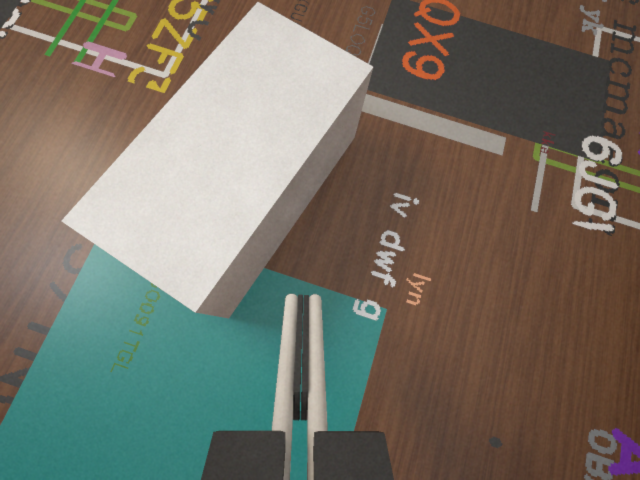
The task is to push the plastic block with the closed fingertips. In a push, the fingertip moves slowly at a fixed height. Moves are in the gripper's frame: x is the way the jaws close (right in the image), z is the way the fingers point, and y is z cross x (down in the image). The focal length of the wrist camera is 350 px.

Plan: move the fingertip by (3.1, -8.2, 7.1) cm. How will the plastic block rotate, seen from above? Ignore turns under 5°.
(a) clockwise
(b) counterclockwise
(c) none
c
